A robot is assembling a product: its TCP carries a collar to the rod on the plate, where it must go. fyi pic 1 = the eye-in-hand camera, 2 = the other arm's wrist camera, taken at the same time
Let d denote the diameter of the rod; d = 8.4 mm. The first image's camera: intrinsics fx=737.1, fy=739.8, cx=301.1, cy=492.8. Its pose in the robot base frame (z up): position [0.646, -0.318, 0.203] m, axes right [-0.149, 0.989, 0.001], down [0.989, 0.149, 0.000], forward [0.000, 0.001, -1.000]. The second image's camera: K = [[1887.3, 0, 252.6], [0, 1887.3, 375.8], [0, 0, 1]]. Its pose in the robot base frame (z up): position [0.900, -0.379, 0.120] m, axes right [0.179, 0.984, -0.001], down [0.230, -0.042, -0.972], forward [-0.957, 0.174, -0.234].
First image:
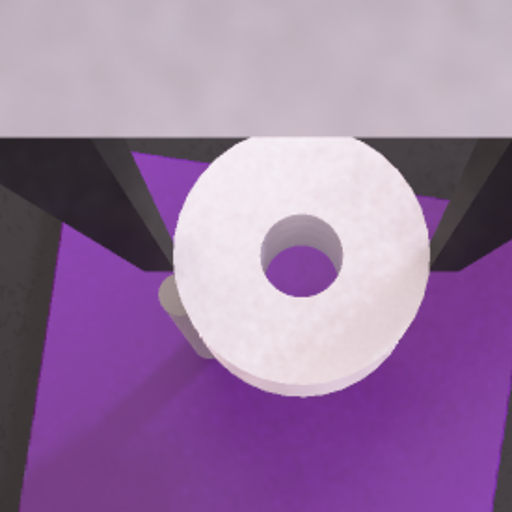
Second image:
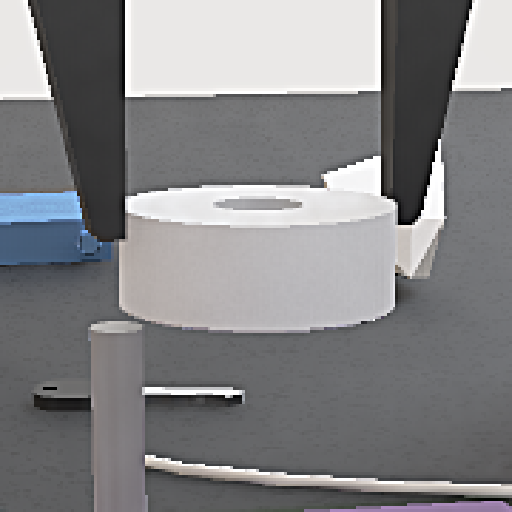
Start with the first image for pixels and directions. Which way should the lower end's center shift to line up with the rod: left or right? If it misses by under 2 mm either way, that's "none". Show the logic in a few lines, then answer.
Lower end at x=301, y=282, rod at x=179, y=294
Gap along the axis ≈ 1.8 mm
Pushed straight on, it lands at x=301, y=285
Its miss has a component of 119.2 px right
Scale that way ≈ 5.07 px/mm
Offset = 119.2 / 5.07 = 23.5 mm
Answer: Left

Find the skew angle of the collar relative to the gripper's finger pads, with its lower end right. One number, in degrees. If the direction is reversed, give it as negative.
0
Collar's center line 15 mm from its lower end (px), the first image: x=301, y=257
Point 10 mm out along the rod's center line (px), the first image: x=170, y=279
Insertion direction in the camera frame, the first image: [0.00, 0.00, 1.00]
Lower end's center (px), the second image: x=257, y=304
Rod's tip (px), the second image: x=116, y=327
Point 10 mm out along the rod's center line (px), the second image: x=115, y=264
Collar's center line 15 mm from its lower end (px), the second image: x=257, y=211
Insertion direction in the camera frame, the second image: [0.00, 0.97, 0.23]
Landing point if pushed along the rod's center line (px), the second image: x=257, y=314
